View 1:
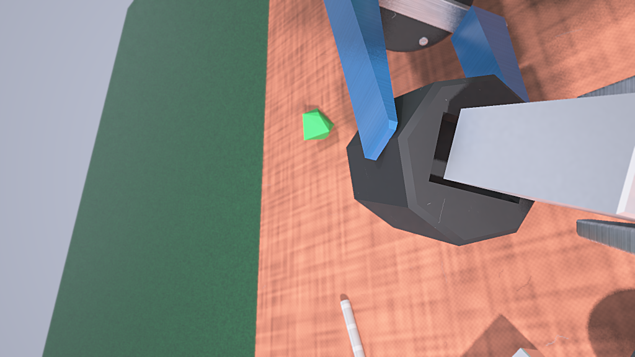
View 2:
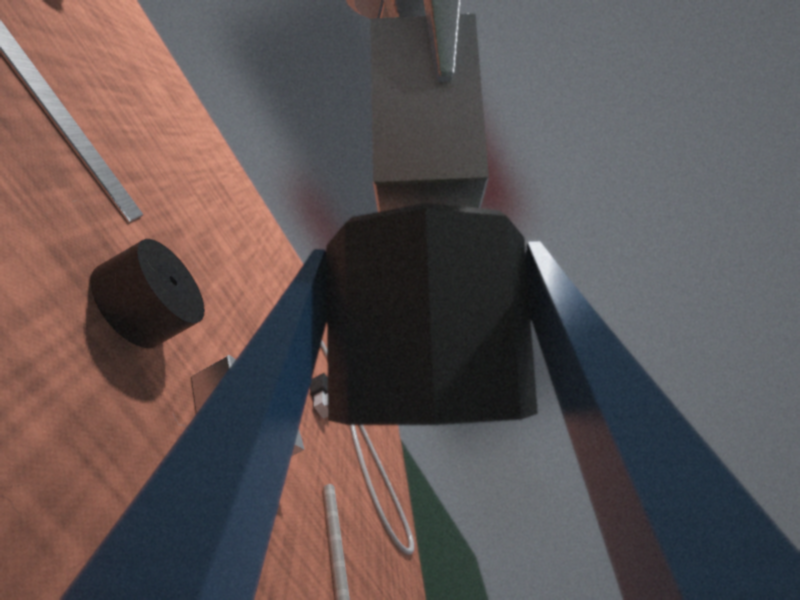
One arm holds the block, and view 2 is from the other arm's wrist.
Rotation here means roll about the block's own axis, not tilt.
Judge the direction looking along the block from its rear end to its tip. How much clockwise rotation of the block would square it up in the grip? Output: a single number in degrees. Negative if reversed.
-14
